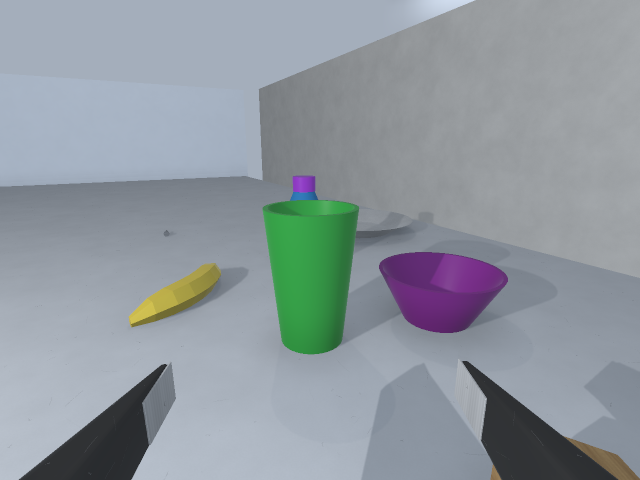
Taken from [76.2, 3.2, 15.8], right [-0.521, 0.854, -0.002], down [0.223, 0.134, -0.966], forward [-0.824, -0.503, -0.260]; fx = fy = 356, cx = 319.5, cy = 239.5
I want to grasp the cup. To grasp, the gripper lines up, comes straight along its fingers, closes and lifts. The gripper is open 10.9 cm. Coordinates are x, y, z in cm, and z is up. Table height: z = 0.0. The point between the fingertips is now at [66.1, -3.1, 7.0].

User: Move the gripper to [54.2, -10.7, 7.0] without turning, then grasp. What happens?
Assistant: It's held firmly, and lifts cleanly.

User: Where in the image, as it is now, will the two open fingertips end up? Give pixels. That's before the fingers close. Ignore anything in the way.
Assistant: [244, 263] and [385, 262]

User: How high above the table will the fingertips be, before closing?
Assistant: 7.0 cm

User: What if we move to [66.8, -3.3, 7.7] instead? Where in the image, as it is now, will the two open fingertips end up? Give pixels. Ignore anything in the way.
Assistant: [153, 374] and [449, 370]

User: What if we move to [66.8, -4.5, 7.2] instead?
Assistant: [135, 375] and [417, 372]
